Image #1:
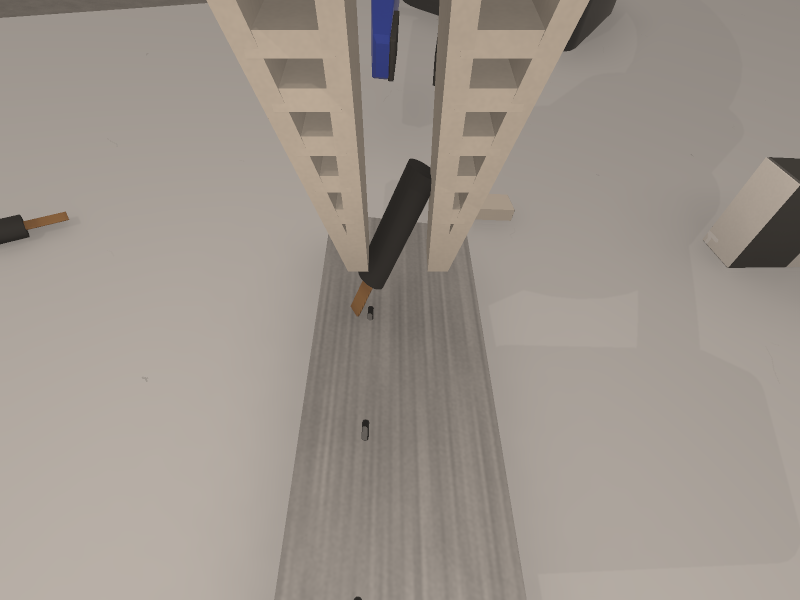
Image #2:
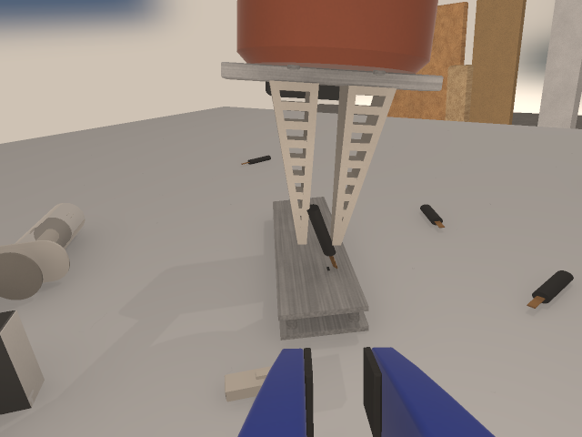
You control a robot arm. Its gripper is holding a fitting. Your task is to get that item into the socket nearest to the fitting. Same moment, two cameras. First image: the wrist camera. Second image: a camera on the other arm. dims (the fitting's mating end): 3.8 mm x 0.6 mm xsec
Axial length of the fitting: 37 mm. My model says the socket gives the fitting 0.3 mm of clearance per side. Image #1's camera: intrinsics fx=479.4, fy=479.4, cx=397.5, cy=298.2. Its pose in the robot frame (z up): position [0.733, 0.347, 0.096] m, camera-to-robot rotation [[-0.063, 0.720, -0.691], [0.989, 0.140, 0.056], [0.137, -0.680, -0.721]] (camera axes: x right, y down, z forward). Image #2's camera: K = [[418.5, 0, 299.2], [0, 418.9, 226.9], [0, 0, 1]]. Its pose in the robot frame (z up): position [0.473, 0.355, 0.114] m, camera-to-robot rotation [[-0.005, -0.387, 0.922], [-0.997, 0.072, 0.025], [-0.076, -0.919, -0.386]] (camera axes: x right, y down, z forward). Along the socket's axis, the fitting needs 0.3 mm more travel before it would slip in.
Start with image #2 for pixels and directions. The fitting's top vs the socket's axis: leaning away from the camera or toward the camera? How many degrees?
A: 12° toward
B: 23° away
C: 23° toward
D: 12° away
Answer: A

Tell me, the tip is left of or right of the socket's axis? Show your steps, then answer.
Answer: Tip at (335, 267), socket at (328, 268)
Gap along the axis ≈ 0.3 mm
Pushed straight in, it lands at (335, 267)
Its miss has a component of 7.3 px right
Scale that way ≈ 1.99 px/mm
Offset = 7.3 / 1.99 = 3.7 mm
So: Right

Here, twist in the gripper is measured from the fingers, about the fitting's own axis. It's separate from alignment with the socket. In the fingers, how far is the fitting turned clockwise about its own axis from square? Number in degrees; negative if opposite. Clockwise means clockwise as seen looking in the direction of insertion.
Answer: -32

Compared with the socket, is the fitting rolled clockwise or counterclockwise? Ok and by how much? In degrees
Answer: Counterclockwise, 29°

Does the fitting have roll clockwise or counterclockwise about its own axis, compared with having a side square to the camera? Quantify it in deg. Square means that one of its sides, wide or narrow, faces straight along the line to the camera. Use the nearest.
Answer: Unclear from this view: probably between 9° clockwise and 53° counterclockwise. I'd look again from closer, or from another side.
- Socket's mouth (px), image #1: (370, 313)
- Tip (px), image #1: (354, 311)
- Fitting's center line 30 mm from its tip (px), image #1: (408, 200)
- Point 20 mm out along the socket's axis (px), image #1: (380, 247)
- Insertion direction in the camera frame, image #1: [-0.14, 0.68, 0.72]
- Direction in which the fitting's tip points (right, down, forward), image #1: [-0.40, 0.74, 0.54]
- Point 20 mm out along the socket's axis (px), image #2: (326, 232)
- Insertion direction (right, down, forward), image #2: [0.08, 0.92, 0.39]
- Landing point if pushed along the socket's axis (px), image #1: (354, 312)

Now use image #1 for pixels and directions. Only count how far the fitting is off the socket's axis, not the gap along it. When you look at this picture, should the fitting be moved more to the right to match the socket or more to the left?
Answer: right
